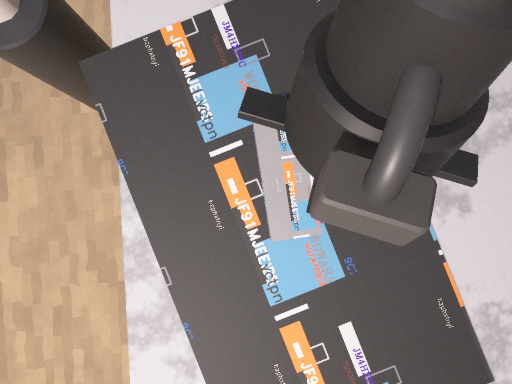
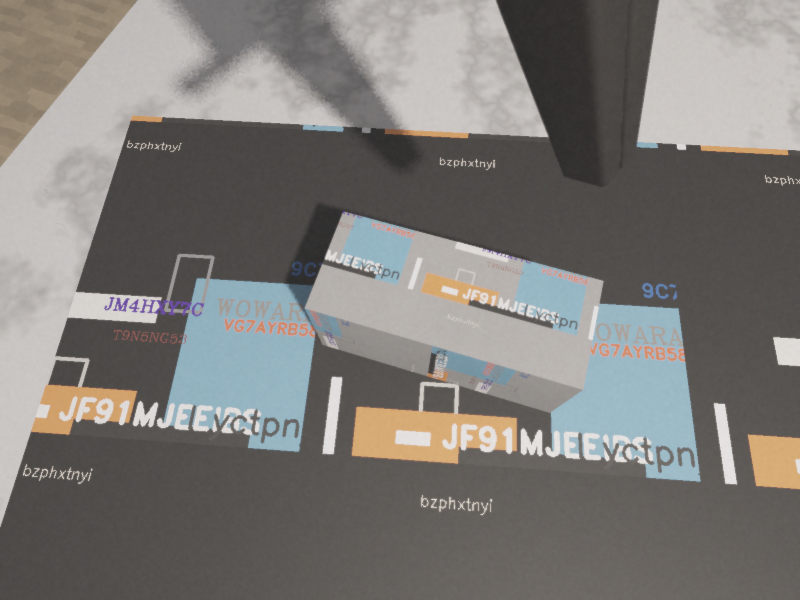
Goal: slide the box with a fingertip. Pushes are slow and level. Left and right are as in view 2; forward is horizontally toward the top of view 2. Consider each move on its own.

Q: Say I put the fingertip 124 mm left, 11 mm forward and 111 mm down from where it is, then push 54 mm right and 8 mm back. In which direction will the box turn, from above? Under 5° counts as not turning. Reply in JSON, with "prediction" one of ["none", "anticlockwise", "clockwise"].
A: {"prediction": "none"}

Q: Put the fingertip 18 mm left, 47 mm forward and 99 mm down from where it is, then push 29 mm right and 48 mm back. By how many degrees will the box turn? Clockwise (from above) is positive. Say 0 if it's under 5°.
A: 15

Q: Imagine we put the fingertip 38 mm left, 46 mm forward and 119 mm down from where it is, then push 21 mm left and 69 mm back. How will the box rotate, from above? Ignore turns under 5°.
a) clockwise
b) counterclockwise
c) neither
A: b

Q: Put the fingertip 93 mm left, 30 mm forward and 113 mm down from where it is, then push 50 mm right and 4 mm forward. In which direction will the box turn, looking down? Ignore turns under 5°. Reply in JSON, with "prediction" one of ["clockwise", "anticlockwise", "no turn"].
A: {"prediction": "clockwise"}

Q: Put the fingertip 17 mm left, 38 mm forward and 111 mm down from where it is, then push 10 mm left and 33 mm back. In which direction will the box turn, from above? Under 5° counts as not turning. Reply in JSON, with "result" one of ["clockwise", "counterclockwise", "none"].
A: {"result": "none"}

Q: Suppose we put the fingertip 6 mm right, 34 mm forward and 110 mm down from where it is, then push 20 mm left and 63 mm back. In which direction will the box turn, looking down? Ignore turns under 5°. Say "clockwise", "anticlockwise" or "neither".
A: clockwise

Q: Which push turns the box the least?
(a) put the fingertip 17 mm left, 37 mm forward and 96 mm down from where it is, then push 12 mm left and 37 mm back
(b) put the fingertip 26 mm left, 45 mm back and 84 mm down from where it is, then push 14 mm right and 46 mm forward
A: (a)
